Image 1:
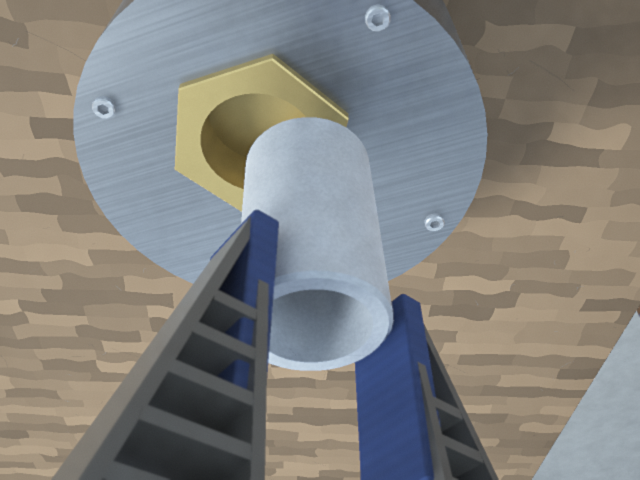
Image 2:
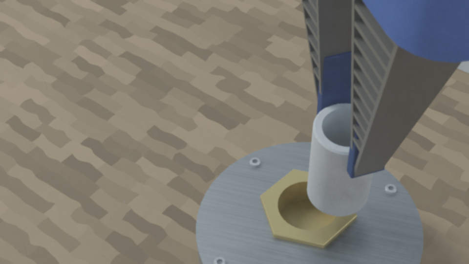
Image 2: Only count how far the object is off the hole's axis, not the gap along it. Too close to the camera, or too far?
Too close.

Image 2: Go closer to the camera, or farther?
Farther.

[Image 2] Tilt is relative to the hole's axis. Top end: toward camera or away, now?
toward

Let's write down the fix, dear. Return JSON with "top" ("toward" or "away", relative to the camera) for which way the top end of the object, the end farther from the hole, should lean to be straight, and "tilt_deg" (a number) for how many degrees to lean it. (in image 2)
{"top": "away", "tilt_deg": 3}

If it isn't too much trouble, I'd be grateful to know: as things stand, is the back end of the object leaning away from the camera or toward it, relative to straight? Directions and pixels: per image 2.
Toward

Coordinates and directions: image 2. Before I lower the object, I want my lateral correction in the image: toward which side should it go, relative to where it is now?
The left.

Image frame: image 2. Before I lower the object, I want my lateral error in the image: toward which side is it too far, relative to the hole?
The right.

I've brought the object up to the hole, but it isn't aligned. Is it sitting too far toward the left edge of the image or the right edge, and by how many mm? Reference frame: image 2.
The right edge, 14 mm
